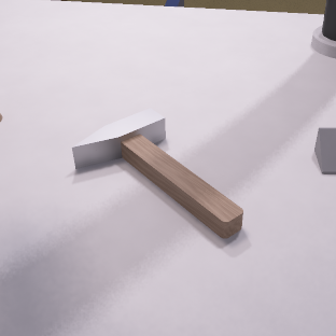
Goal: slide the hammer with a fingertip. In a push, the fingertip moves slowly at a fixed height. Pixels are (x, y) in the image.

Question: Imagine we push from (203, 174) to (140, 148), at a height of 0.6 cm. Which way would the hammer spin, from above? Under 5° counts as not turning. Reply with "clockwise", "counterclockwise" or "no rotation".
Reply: clockwise
